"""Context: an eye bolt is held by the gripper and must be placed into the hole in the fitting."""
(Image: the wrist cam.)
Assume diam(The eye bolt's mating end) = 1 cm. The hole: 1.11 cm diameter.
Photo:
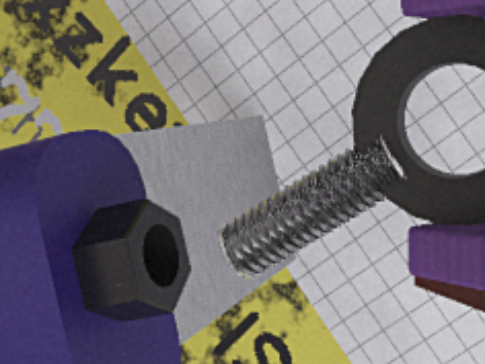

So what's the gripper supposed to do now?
Tilt the eye bolt's tail end 18.3° toward the bottom of the picture, pivoting on its tip. Move the eye bolt 0.2 cm toward the top of the picture and 0.8 cm further from the camera. Then slide it straight in.
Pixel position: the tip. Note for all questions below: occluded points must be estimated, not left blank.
(237, 252)
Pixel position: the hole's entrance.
(161, 255)
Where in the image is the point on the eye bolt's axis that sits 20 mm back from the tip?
(341, 189)
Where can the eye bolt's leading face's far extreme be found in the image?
(250, 248)
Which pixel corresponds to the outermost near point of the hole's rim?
(143, 258)
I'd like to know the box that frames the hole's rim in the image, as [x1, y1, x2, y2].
[142, 223, 179, 287]
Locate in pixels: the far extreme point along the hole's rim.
(178, 252)
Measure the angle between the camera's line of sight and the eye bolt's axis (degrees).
63.4
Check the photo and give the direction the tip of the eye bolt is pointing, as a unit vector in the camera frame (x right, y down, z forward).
[-0.84, 0.52, 0.18]
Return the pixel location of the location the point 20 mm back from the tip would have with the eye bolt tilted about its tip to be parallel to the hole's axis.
(356, 228)
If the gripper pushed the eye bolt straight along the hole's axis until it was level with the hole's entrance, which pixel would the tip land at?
(137, 271)
